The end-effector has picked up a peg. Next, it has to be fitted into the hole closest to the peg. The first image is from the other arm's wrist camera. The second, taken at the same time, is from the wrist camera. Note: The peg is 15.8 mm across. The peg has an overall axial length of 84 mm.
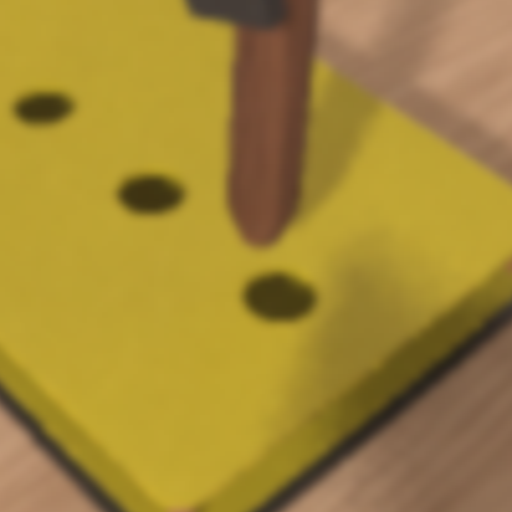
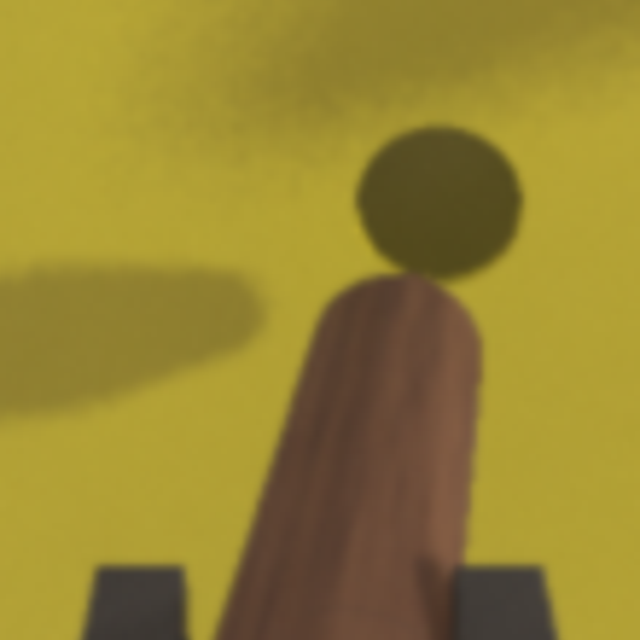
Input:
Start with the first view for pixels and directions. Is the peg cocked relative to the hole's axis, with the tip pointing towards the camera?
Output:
yes
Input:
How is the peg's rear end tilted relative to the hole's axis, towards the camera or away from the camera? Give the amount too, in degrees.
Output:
3° away
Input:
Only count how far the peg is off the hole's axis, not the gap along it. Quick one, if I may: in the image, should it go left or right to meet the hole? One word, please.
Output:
right
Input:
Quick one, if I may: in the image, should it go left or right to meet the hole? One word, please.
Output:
right
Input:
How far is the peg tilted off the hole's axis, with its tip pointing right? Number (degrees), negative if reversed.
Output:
-2
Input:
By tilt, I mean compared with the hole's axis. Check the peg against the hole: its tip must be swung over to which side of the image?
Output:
Right
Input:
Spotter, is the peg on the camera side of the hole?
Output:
No
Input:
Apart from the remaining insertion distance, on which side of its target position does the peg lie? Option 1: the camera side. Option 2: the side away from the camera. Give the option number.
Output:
2
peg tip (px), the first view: [260, 234]
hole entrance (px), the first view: [279, 294]
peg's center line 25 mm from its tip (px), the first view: [267, 144]
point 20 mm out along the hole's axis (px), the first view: [282, 230]
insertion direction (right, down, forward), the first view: [0.02, 0.68, 0.73]
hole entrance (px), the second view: [439, 206]
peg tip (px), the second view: [403, 318]
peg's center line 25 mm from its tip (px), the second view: [382, 423]
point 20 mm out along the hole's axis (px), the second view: [441, 274]
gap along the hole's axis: 11 mm
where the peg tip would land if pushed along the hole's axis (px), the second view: [404, 277]
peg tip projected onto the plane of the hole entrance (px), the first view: [259, 270]
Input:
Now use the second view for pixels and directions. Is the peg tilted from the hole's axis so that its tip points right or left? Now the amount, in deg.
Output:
4° right
